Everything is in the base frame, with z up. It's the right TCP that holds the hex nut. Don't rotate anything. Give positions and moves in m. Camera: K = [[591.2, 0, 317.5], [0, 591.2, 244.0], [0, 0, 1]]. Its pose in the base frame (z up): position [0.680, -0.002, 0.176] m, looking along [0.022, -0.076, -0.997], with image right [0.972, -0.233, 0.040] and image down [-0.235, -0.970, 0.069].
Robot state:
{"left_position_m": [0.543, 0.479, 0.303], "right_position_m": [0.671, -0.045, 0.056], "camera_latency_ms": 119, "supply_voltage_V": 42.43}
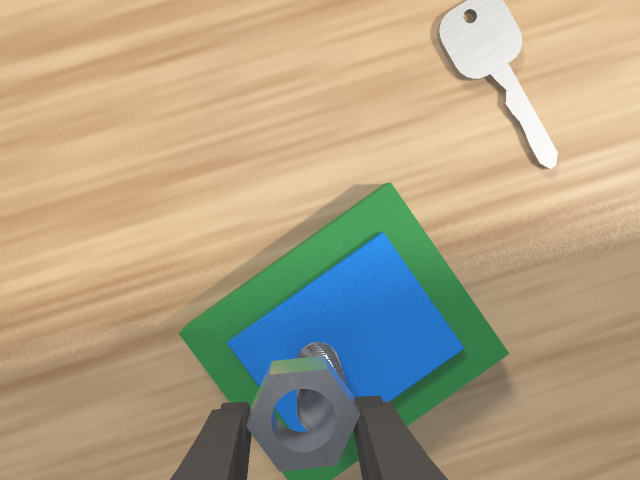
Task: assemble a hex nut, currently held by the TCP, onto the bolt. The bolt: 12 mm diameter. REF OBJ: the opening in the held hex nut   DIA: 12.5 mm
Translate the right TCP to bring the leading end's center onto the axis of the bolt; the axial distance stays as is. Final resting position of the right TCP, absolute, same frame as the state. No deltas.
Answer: [0.675, -0.048, 0.056]
